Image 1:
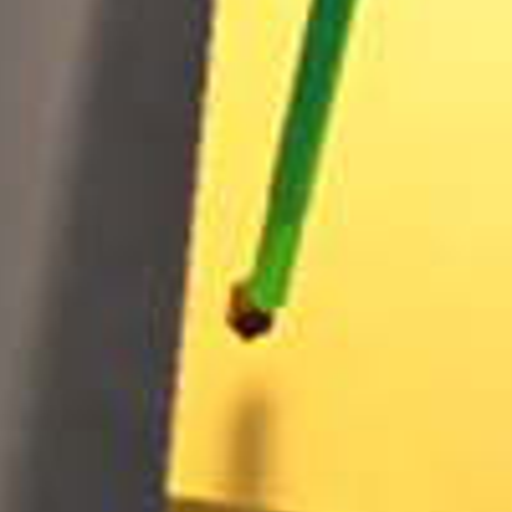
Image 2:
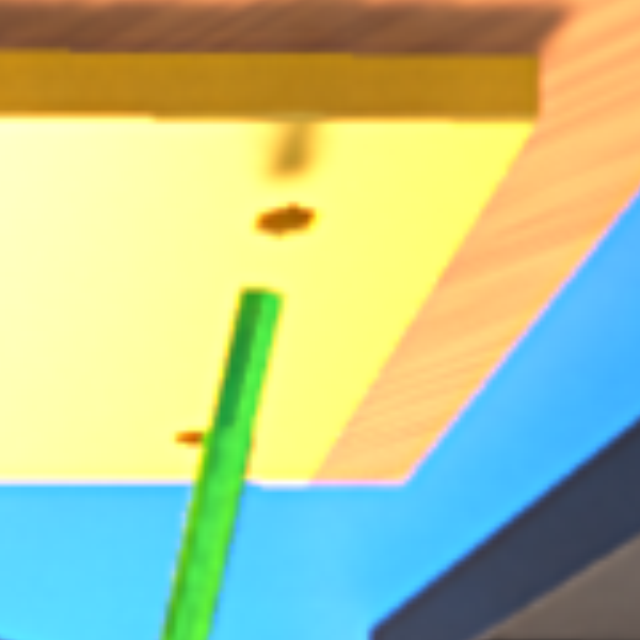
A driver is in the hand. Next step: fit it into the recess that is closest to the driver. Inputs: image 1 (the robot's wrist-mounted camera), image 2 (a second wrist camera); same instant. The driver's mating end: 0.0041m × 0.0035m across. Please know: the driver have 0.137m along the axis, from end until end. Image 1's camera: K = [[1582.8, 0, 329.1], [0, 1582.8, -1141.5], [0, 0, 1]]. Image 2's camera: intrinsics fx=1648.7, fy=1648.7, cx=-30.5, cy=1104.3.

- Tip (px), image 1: (267, 290)
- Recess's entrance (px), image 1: (250, 308)
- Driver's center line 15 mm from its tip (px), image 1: (298, 155)
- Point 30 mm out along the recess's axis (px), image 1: (232, 92)
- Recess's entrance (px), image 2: (286, 221)
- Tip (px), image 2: (262, 291)
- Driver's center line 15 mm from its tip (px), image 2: (215, 501)
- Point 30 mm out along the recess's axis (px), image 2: (283, 628)
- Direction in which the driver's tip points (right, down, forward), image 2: [0.20, -0.96, -0.22]
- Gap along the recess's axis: 5.7 mm
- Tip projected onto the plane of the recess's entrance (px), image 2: (263, 213)
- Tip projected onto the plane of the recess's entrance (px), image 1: (270, 328)
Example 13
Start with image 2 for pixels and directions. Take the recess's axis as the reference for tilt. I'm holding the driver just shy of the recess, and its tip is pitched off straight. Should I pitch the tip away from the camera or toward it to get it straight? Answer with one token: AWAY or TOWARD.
AWAY
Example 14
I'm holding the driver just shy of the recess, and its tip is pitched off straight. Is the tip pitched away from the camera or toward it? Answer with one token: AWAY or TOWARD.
TOWARD
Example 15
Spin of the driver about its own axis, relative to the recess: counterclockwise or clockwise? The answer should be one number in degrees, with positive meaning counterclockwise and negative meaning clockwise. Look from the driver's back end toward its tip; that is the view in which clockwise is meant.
1
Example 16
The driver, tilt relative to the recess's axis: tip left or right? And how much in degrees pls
13 degrees right
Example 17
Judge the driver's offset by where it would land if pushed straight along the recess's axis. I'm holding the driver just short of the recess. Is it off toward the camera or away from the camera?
It's off toward the camera.
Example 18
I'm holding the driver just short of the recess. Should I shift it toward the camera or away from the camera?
I should shift it away from the camera.
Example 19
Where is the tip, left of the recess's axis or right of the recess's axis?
Left
